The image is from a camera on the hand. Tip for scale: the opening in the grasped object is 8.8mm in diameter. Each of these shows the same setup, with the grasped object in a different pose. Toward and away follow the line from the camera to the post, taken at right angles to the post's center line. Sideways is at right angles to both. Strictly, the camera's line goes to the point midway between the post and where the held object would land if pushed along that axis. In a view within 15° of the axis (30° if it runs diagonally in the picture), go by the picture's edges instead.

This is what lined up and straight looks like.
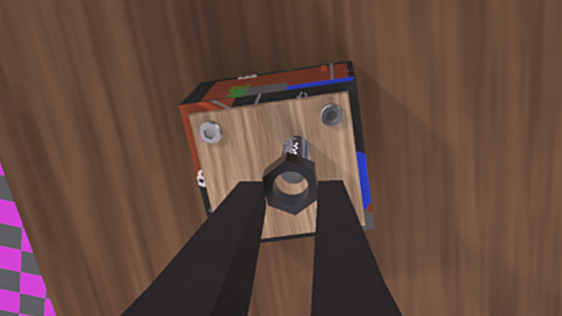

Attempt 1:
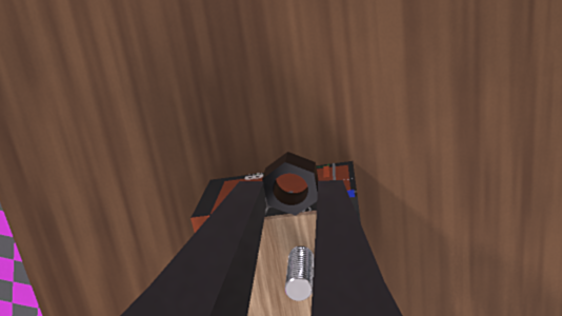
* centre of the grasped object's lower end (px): (293, 177)

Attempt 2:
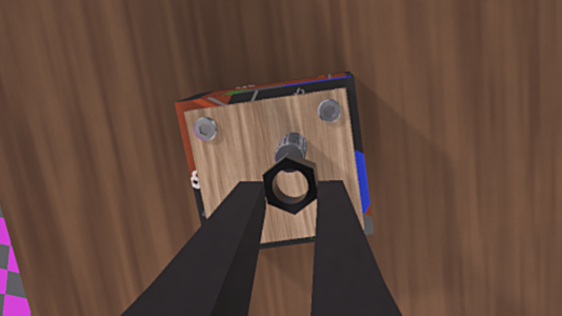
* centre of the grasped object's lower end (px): (293, 180)

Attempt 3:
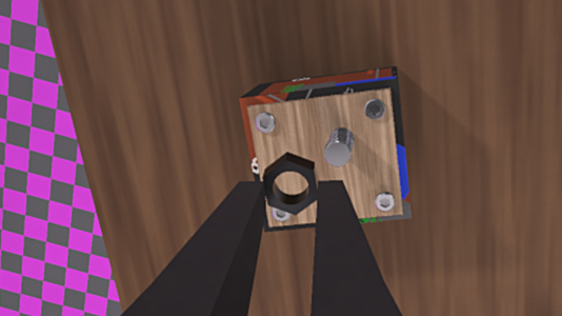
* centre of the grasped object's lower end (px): (292, 178)

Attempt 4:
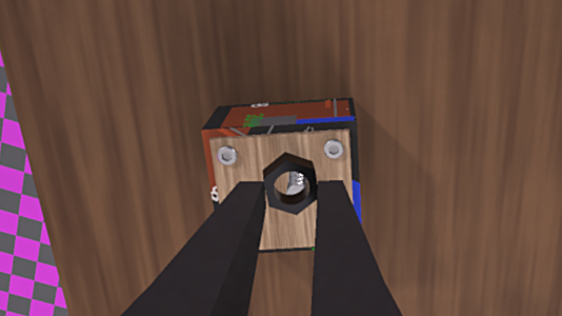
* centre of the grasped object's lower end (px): (290, 178)
